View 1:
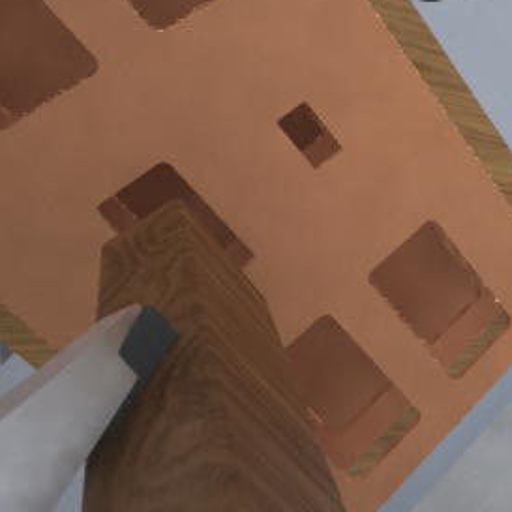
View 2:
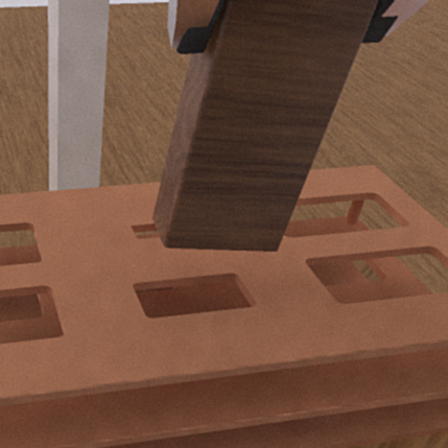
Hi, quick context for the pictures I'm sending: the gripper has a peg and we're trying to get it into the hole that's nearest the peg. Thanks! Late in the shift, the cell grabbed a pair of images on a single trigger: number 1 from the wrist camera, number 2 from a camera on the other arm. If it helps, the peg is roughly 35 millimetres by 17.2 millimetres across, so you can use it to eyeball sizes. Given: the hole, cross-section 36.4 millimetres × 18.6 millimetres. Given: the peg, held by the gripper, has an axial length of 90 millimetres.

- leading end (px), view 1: (189,276)
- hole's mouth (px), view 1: (180,235)
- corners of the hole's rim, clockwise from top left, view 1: (91,209), (164,158), (258,258), (194,310)
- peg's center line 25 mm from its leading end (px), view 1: (200,335)
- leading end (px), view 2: (214,233)
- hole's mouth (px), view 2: (193,294)
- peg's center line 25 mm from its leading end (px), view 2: (239,153)
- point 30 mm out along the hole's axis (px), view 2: (209,210)
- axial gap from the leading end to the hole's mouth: 22.3 mm
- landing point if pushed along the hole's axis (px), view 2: (202,294)
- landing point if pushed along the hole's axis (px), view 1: (186,243)

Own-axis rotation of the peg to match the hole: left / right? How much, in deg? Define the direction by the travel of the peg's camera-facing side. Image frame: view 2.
4 deg right

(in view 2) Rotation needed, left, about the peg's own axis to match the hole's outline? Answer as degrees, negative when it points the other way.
-4

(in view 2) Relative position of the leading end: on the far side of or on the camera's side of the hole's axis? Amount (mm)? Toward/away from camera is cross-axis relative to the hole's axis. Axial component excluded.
1.0 mm to the far side

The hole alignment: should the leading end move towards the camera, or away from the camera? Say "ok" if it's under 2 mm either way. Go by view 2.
ok

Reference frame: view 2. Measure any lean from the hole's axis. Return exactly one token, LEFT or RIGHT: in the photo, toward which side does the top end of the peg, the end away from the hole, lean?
RIGHT

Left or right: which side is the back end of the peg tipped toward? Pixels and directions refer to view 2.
Right

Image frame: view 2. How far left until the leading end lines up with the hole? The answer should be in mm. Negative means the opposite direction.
+2.6

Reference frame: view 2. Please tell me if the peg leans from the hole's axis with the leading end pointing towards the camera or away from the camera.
towards

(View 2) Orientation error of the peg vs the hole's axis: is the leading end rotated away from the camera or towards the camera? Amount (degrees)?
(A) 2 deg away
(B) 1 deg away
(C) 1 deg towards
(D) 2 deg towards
D

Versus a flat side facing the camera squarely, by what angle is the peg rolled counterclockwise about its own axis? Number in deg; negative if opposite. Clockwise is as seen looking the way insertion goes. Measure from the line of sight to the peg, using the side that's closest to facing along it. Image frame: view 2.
+26
